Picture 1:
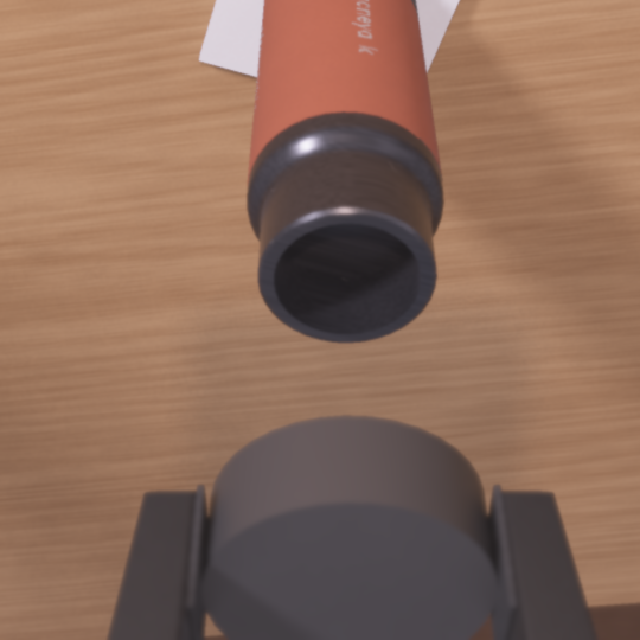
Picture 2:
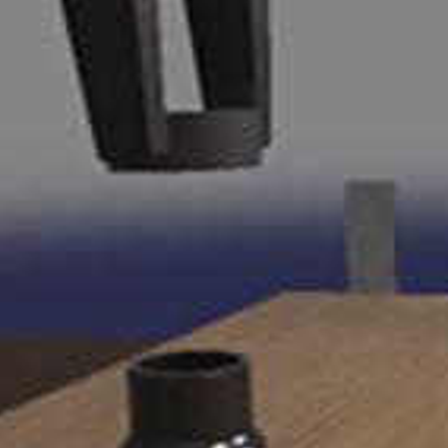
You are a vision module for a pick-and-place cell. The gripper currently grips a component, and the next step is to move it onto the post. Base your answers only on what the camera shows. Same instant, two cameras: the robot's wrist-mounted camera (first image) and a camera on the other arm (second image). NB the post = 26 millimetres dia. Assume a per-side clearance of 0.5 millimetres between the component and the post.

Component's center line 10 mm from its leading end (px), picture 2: (182, 119)
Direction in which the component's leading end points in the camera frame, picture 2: [0.04, 0.99, 0.12]
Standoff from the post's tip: 40.1 mm
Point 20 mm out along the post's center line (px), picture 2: (184, 266)
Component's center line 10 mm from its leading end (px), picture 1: (349, 583)
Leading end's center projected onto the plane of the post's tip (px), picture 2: (194, 361)
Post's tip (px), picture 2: (188, 361)
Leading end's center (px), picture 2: (185, 168)
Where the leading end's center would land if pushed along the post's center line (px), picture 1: (342, 276)
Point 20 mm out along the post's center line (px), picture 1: (350, 383)
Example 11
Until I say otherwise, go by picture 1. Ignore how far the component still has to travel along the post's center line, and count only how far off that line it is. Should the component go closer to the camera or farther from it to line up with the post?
Farther
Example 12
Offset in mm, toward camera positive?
1.0 mm
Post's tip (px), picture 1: (347, 281)
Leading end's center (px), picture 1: (347, 506)
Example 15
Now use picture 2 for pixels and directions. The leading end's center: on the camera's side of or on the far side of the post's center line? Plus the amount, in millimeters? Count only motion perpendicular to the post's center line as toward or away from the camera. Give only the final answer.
0.0 mm
